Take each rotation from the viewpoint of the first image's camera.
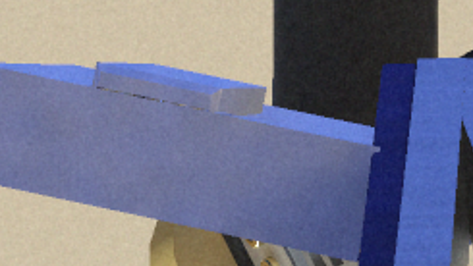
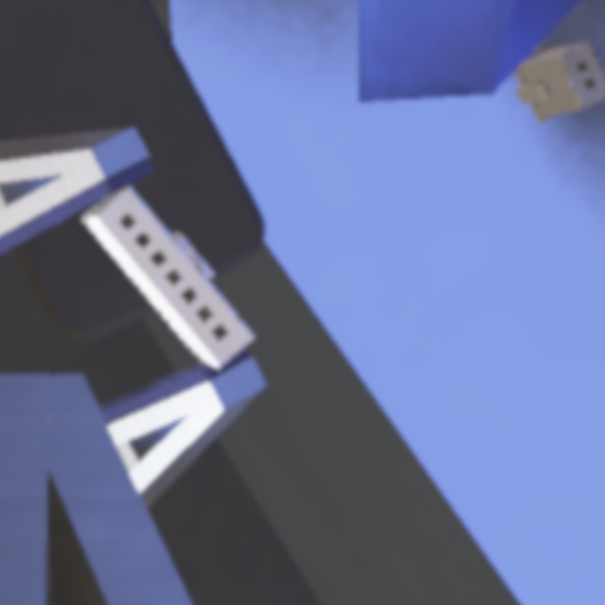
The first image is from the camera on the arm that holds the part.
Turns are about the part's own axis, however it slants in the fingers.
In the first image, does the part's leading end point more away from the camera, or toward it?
away
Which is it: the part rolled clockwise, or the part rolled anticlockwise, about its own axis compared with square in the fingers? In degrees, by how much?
clockwise, 13 degrees
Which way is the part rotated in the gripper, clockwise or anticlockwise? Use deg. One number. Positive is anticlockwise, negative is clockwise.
-13
